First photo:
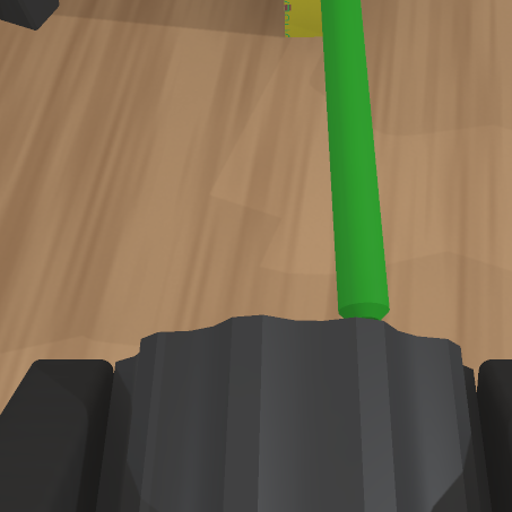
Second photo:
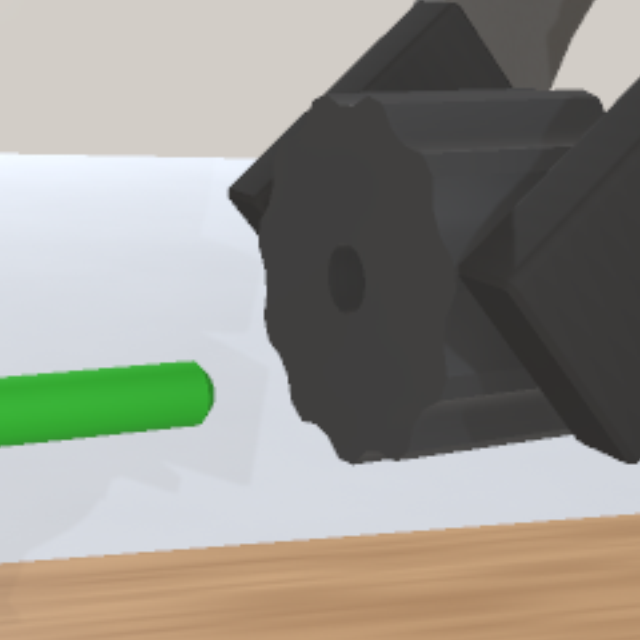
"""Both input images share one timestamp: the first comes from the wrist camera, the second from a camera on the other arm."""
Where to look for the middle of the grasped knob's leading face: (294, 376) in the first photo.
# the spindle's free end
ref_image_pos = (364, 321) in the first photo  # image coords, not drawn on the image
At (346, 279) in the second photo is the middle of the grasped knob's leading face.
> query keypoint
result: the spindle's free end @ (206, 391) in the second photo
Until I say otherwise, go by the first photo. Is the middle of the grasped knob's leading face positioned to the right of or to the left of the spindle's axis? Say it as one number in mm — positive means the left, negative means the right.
7
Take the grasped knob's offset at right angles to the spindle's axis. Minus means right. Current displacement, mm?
7 mm
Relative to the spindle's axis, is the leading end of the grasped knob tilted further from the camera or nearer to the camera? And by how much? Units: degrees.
Further, 2 degrees
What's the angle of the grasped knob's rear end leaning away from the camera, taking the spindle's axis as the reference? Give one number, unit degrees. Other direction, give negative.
-2
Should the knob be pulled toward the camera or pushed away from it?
pushed
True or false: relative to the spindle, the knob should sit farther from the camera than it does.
True
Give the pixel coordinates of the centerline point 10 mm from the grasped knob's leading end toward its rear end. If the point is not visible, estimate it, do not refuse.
(294, 506)
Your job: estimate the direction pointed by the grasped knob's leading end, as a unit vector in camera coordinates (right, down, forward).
[0.00, -0.85, 0.52]
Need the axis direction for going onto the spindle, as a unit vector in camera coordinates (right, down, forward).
[-0.03, -0.87, 0.50]
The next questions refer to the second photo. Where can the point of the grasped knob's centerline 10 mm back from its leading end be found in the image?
(451, 270)
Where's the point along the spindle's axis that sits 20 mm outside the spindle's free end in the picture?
(408, 372)
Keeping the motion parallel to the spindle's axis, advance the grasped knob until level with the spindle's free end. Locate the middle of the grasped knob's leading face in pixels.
(256, 284)
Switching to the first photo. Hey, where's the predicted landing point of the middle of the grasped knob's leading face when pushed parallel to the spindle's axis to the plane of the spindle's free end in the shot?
(292, 286)
